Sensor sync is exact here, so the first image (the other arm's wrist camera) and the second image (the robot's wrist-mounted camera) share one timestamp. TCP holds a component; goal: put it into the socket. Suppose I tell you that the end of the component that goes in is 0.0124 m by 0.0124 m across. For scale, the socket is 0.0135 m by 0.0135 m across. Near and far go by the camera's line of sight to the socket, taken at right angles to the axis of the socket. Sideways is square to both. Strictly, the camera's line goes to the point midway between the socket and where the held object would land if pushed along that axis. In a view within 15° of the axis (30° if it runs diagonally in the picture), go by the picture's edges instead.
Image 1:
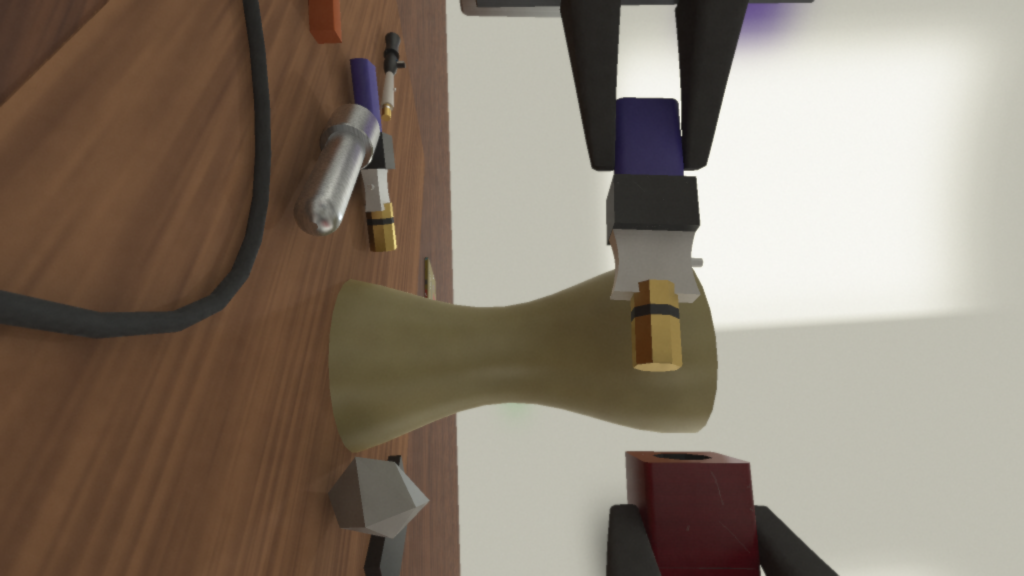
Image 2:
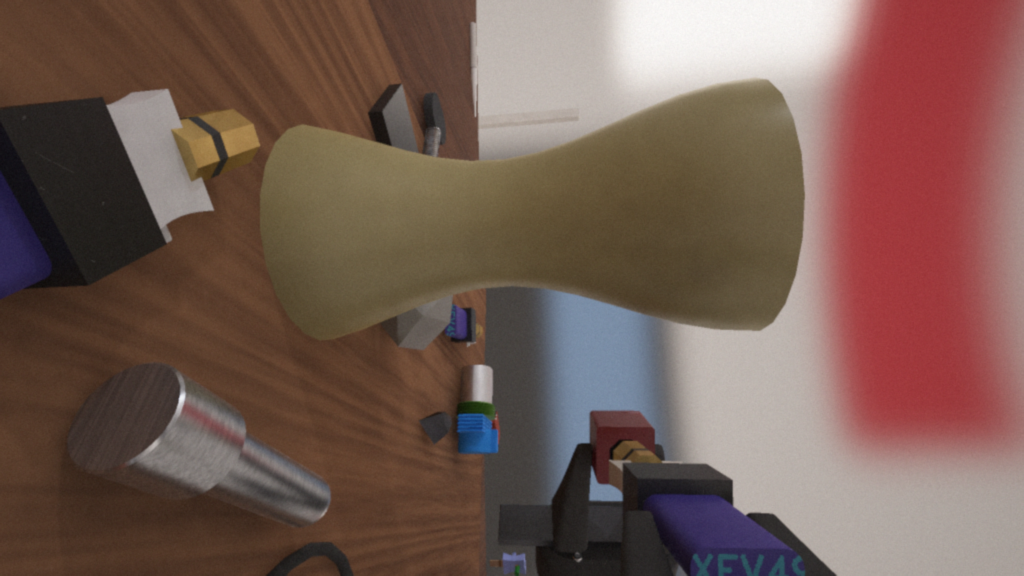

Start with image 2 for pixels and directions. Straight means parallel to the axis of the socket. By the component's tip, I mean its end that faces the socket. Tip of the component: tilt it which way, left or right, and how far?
6° to the right
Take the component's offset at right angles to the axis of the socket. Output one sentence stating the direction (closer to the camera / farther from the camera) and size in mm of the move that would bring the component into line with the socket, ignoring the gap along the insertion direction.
Move it 7.9 mm farther from the camera.
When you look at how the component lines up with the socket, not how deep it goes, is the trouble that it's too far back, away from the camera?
No
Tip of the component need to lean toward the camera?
Yes
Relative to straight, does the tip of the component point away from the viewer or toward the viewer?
away
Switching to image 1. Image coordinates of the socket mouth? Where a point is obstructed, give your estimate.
(681, 456)
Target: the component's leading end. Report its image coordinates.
(657, 367)
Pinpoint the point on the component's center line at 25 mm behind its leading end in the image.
(653, 282)
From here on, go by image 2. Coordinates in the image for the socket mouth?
(625, 455)
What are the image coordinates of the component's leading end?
(629, 457)
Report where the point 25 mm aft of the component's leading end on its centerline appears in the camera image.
(649, 476)
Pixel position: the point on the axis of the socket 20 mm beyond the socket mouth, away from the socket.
(636, 475)
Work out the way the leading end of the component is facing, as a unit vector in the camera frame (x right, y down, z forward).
[-0.01, 0.11, 0.99]
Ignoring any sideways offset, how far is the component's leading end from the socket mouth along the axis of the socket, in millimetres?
22.5 mm
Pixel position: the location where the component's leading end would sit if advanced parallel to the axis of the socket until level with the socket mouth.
(618, 437)
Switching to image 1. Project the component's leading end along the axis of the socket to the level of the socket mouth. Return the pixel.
(662, 453)
